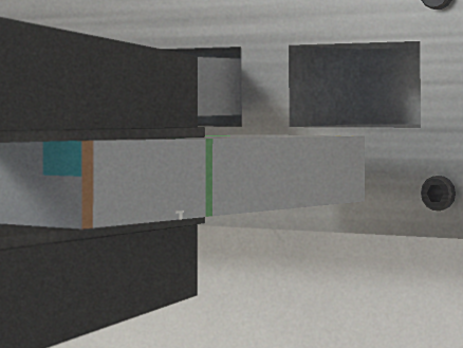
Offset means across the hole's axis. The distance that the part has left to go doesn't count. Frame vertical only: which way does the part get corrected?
Toward the top

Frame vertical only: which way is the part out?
Toward the bottom

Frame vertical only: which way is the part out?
Toward the bottom

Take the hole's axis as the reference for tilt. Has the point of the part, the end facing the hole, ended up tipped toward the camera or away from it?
Toward the camera

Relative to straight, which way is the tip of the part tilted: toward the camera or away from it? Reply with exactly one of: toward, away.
toward
